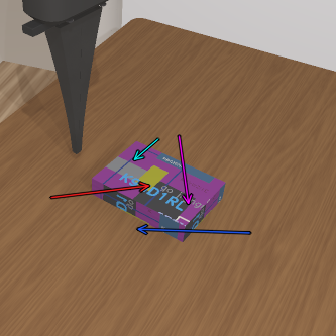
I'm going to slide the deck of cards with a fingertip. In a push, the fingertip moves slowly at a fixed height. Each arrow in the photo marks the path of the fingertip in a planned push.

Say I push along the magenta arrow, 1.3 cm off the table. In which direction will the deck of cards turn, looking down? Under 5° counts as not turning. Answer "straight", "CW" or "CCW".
CW
